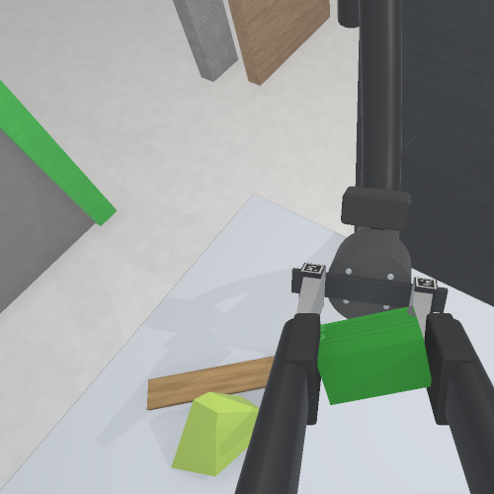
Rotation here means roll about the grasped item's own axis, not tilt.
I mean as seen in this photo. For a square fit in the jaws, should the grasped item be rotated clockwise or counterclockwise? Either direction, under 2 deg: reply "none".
Clockwise
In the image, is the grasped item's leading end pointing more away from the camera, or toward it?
Away
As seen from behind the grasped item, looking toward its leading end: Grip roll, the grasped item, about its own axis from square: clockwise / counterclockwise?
Counterclockwise
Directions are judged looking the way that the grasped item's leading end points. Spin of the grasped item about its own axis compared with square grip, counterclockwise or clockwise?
Counterclockwise
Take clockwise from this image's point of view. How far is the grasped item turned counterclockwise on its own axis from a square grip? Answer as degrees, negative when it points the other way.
13
